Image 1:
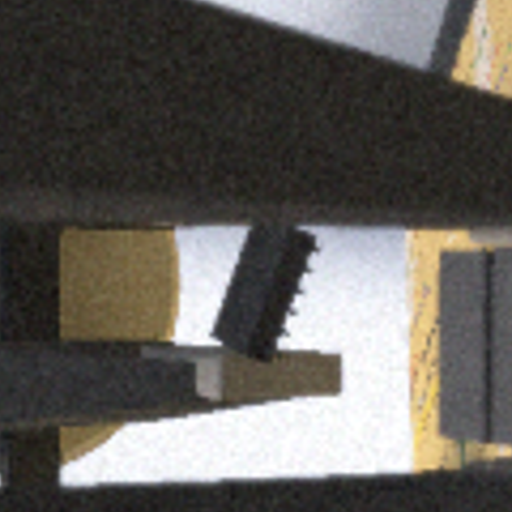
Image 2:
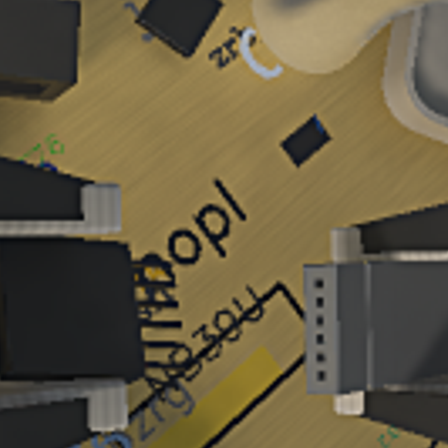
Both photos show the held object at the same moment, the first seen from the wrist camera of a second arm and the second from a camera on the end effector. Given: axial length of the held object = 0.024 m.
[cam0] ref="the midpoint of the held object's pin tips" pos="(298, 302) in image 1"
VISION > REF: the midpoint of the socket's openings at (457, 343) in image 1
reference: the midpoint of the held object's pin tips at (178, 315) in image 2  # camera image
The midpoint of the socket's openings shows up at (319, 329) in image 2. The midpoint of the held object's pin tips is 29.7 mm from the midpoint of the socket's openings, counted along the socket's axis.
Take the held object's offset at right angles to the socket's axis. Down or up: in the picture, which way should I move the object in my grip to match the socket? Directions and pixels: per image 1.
down
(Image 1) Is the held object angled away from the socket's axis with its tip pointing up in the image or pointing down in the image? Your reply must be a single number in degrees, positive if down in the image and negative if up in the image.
6.1
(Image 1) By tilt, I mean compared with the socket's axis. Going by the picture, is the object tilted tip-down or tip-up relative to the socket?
tip-down
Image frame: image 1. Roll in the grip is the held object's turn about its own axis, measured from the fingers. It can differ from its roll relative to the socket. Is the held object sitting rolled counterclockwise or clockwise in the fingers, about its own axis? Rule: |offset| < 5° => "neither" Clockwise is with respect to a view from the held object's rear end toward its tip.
counterclockwise
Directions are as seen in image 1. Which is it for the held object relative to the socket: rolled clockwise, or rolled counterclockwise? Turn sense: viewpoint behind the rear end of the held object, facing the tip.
counterclockwise
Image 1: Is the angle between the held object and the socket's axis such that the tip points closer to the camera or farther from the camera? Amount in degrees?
13.5° closer
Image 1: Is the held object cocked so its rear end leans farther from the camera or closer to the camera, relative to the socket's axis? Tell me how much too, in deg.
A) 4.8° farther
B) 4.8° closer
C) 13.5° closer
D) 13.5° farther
D
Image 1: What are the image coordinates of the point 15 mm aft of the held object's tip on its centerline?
(261, 288)
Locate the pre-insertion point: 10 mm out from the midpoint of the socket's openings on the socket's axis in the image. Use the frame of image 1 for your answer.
(399, 339)
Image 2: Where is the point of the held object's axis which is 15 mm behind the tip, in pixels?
(68, 309)
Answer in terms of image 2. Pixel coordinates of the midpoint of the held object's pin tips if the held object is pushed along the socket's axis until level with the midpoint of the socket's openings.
(320, 303)
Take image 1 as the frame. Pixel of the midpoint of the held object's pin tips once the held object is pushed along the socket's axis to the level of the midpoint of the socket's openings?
(455, 306)
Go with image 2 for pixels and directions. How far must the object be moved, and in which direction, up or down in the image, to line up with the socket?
3.6 mm down
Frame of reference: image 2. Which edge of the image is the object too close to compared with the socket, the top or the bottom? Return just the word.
top
